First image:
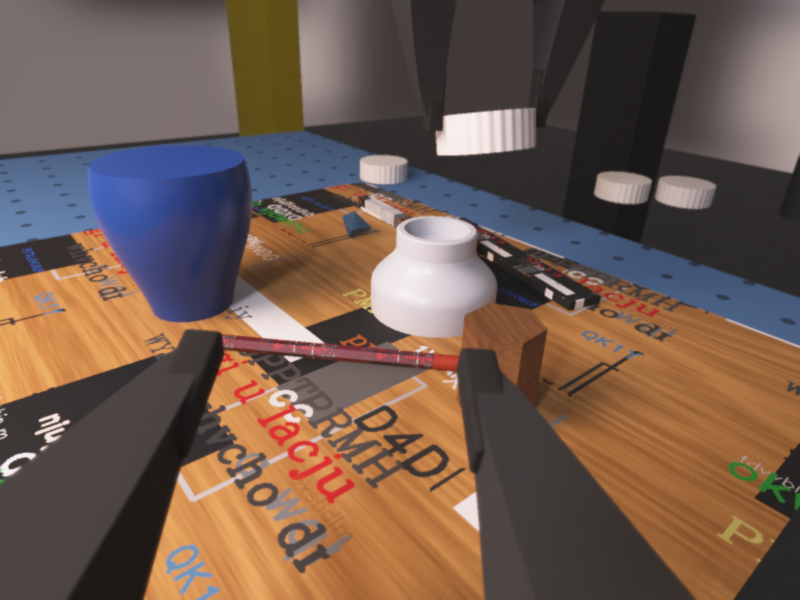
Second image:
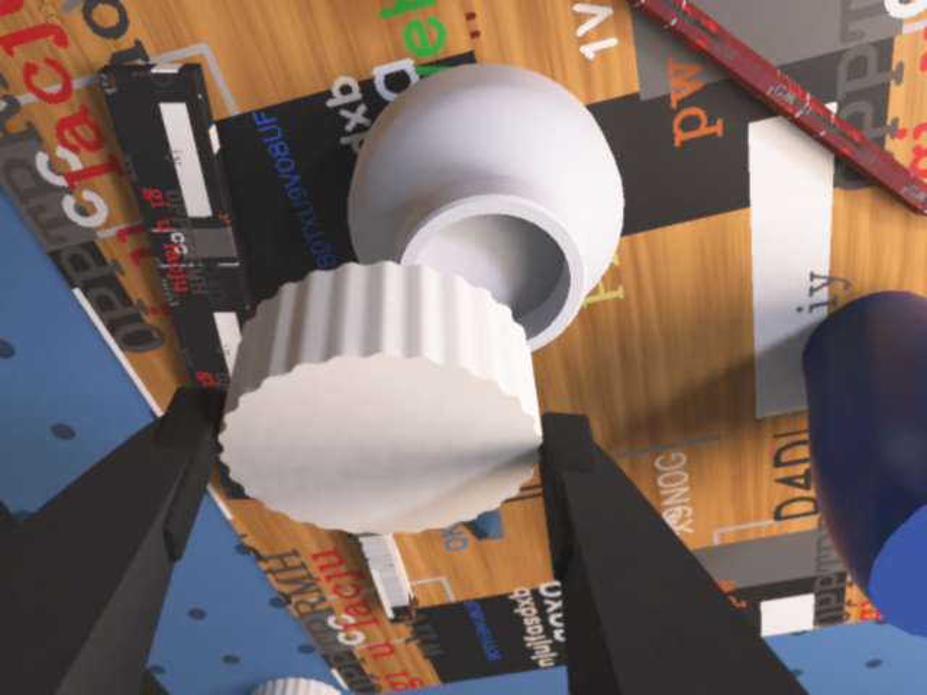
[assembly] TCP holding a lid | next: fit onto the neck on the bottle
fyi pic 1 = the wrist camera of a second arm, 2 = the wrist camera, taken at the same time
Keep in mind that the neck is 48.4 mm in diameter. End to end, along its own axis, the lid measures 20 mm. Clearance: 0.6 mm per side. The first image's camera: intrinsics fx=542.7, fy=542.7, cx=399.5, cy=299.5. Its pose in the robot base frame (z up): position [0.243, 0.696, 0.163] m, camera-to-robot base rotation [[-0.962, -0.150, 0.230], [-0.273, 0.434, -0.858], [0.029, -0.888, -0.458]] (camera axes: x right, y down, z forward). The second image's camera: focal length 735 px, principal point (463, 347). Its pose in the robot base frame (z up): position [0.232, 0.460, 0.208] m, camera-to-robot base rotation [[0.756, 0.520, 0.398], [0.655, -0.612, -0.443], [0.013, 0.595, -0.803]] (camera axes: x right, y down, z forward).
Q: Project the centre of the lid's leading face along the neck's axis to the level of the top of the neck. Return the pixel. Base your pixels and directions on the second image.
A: (400, 248)

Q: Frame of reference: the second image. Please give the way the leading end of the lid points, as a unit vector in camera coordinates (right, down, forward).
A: [-0.05, -0.74, 0.67]

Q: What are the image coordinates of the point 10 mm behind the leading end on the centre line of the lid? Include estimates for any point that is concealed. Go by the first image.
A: (485, 131)

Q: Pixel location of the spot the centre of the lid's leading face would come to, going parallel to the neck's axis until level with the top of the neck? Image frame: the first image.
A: (478, 230)

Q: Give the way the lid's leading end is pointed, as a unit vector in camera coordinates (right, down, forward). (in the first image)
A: [0.09, 0.95, 0.30]

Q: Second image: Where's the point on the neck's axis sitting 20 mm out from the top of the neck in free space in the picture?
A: (494, 332)

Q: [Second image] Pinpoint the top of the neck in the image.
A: (490, 285)

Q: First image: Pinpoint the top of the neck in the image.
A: (437, 228)

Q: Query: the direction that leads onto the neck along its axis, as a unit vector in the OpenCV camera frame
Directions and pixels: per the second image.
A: [-0.01, -0.60, 0.80]

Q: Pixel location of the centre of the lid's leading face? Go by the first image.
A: (486, 150)

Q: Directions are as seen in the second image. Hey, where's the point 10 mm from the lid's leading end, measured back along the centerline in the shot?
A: (385, 412)

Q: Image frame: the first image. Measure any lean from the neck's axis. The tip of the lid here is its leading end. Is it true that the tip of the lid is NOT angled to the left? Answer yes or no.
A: yes

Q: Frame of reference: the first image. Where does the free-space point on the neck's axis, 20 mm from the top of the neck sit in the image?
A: (439, 196)

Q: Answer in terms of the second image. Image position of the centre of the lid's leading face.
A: (386, 369)

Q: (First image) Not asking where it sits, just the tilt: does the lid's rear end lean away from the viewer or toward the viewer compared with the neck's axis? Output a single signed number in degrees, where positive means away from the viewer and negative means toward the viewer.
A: 9

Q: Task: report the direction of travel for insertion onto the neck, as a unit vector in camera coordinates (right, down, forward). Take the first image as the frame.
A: [-0.03, 0.89, 0.46]
